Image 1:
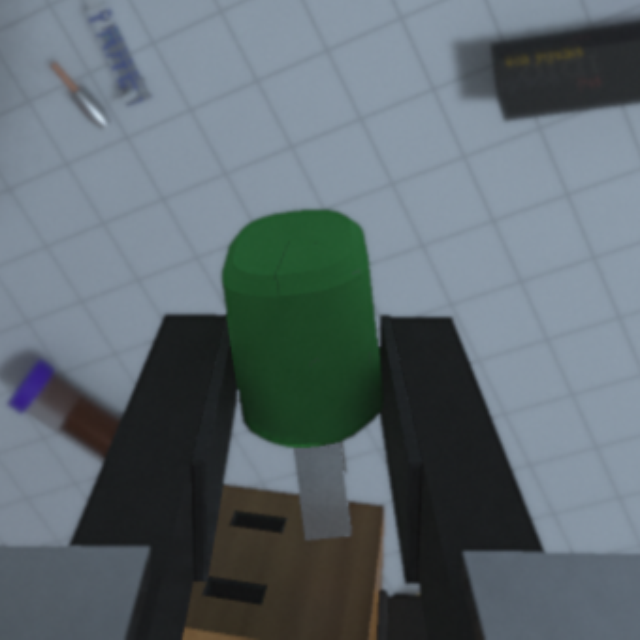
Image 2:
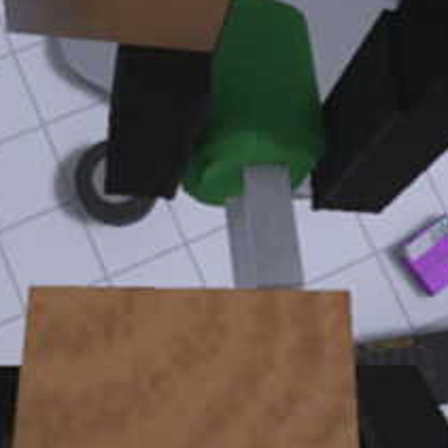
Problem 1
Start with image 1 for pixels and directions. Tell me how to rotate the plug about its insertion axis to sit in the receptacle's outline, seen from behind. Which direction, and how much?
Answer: Clockwise, 10.1 degrees
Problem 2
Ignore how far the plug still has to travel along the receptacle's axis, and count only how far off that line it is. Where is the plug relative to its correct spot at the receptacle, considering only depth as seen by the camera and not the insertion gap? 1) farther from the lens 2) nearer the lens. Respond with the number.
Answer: 1
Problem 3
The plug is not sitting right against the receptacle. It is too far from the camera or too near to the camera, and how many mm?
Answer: Too far from the camera, by 5.2 mm.
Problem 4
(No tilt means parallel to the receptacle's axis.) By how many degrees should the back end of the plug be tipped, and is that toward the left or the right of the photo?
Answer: 7.2°, toward the right.
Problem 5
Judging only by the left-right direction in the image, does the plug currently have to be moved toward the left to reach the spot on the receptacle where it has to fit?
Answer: Yes
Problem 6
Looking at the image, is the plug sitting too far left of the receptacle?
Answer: No
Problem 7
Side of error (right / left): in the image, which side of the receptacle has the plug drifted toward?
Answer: Right
